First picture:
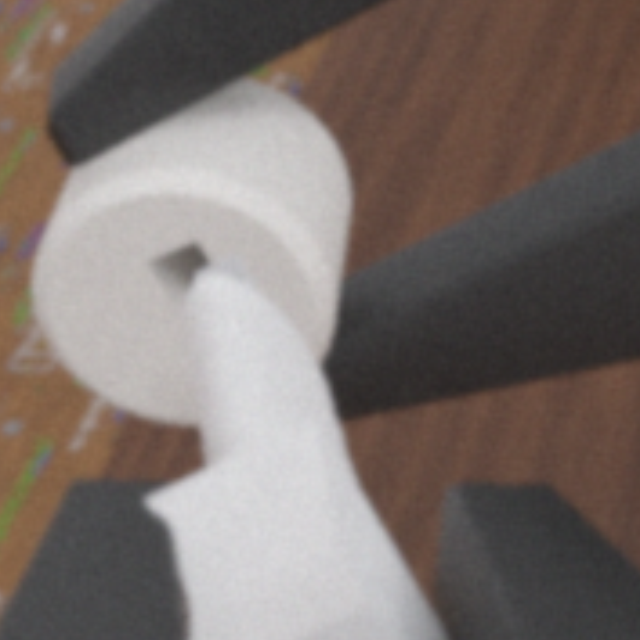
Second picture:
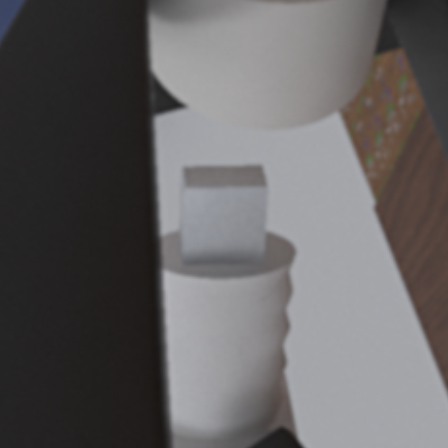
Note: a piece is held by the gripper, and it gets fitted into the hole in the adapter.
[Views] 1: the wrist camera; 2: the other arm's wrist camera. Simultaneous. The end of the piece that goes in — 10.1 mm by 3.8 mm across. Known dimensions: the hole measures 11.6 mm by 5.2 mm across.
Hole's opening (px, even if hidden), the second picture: (256, 57)

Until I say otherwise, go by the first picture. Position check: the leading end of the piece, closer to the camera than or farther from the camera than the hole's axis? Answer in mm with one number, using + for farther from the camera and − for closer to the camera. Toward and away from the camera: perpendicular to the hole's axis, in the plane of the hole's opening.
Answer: -8.0

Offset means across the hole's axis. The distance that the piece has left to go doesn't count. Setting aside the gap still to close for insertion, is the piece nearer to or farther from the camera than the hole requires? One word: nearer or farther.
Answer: nearer
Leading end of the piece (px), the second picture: (224, 176)

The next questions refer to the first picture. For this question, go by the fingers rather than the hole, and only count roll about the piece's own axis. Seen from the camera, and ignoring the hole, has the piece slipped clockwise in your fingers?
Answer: No

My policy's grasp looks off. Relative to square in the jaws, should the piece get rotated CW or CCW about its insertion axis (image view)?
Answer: CW
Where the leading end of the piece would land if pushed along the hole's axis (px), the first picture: (260, 236)
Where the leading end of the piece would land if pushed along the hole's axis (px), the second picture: (231, 113)
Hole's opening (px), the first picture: (203, 301)

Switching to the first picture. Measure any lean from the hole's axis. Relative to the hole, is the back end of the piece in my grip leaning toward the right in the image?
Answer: Yes

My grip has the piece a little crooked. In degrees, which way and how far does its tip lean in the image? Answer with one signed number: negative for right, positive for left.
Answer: 10.7°
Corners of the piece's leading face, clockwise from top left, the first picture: (196, 273), (236, 252), (290, 344), (251, 364)
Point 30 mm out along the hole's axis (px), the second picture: (237, 199)
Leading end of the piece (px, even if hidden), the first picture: (243, 309)
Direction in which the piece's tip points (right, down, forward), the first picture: [0.03, -0.42, 0.91]
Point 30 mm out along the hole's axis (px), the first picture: (150, 502)

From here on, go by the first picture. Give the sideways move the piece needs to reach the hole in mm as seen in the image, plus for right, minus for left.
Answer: -3.5 mm
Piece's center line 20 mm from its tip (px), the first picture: (272, 426)
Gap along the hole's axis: 12.3 mm

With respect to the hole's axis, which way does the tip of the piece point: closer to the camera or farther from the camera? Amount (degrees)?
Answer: 8.8 degrees farther
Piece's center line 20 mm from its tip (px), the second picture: (218, 297)
